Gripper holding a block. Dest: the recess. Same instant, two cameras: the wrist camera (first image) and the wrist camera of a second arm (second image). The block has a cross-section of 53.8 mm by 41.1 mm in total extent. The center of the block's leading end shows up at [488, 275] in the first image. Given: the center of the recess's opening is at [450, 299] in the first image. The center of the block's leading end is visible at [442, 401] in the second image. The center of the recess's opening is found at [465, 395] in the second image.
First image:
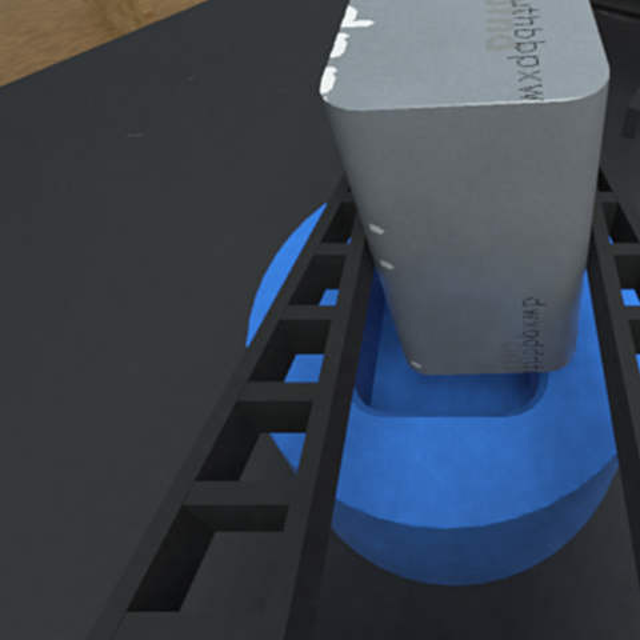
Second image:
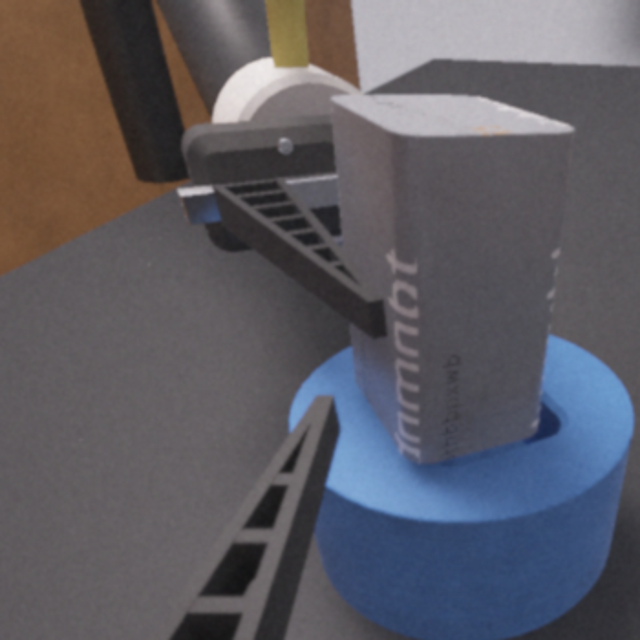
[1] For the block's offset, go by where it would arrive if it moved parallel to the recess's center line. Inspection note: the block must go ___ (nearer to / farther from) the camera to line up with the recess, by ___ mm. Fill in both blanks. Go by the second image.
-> Farther from, 8 mm
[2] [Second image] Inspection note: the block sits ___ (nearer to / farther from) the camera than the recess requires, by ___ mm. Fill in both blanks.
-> Nearer to, 8 mm
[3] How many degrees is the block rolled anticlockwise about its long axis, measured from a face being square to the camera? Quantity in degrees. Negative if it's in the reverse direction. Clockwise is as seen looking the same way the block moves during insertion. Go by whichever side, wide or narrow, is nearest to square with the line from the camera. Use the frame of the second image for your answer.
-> 24
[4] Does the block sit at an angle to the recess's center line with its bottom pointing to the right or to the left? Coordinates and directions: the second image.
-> left
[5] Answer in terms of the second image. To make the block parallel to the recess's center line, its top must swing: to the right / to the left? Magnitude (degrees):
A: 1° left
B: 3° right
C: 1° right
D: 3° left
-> D
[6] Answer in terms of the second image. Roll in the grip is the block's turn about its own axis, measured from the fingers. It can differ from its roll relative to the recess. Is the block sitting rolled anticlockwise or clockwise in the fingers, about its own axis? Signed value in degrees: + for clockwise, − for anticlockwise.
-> 0
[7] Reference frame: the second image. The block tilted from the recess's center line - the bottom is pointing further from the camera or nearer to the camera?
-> nearer
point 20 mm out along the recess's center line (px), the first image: [447, 251]
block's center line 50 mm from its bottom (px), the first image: [476, 131]
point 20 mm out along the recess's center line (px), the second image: [464, 339]
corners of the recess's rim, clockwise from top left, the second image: [369, 369], [486, 341], [573, 425], [437, 468]
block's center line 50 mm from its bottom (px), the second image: [444, 234]
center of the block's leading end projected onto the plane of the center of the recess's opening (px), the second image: [442, 411]
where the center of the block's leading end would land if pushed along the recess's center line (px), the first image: [488, 283]
